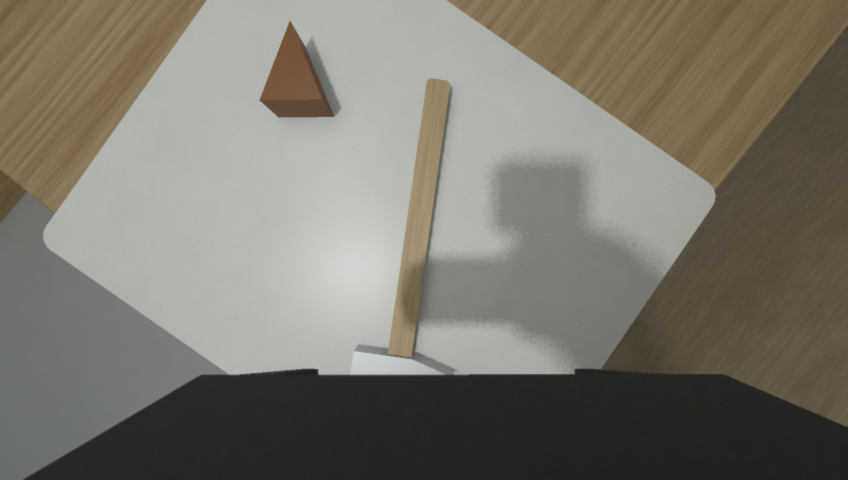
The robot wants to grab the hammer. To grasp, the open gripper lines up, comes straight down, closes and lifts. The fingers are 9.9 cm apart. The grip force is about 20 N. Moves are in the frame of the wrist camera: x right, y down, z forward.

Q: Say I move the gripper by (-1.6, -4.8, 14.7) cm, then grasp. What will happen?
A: The fingers miss it, and close on air.

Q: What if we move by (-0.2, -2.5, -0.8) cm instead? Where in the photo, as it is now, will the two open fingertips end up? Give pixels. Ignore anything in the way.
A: (306, 313) and (575, 313)

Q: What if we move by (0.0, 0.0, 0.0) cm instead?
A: (317, 374) and (573, 373)

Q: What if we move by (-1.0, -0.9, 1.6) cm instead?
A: (306, 341) and (538, 341)

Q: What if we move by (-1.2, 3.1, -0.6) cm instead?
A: (282, 461) and (547, 461)

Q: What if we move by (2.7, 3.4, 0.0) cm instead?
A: (387, 462) and (643, 461)

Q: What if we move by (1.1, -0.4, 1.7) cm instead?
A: (353, 352) and (584, 352)

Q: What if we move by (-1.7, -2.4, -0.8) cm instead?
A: (265, 315) and (535, 315)

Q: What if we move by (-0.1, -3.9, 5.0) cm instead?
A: (341, 264) and (535, 264)
